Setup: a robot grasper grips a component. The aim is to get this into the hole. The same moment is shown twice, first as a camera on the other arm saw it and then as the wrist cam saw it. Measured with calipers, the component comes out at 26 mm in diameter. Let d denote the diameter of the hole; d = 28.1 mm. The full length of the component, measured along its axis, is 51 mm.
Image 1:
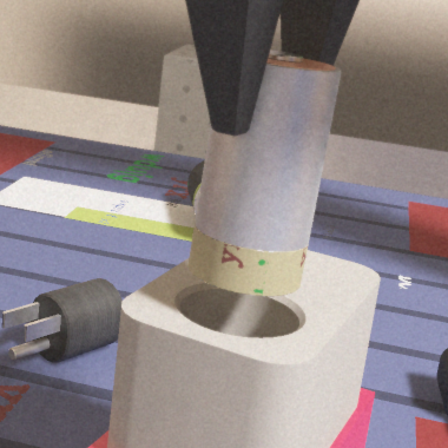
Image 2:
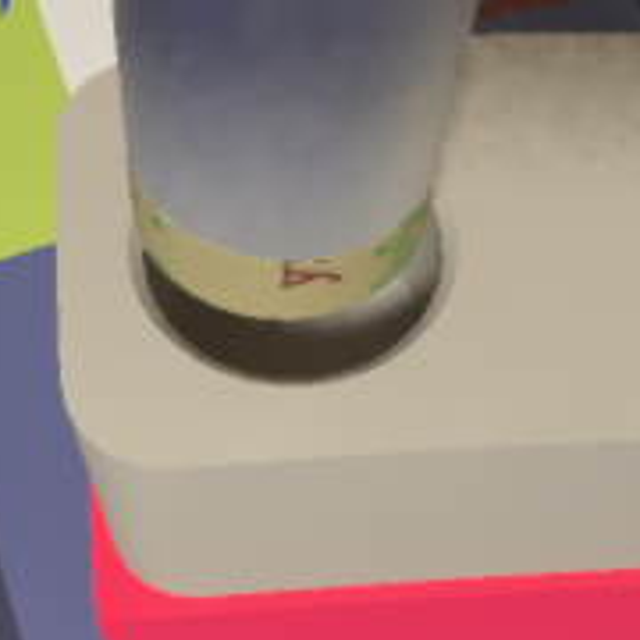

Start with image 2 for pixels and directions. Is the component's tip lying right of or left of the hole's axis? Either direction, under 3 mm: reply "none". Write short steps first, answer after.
Leading end at [279, 193], hole at [293, 239]
Gap along the axis ≈ 8.6 mm
Pushed straight in, it lands at [281, 242]
Its miss has a component of 11.5 px left
Scale that way ≈ 10.84 px/mm
Offset = 11.5 / 10.84 = 1.1 mm
=> none
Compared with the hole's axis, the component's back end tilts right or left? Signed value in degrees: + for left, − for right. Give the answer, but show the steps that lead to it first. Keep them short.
Leading end at [279, 193]
20 mm back along its center line: [288, 59]
If it were straight, that would be at [274, 56]
The difference has a component of 13.9 px right
At about 13.14 px/mm, that's 13.9 / 13.14 = 1.1 mm
Its back end leans asin(1.1 / 20) = 3° that way, so its leading end points left
=> -3
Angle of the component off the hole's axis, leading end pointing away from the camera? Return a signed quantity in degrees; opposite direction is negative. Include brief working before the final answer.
If it were straight, the component would be seen about 33° from end-on
It's seen about 32° from end-on
Its back end leans 33 - 32 = 1° towards the camera, so its leading end points away from the camera
=> 1
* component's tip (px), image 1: [243, 275]
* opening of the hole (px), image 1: [240, 308]
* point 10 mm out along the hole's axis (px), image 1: [245, 268]
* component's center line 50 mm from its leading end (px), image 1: [281, 59]
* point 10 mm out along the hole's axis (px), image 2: [291, 181]
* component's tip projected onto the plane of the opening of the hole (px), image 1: [239, 309]
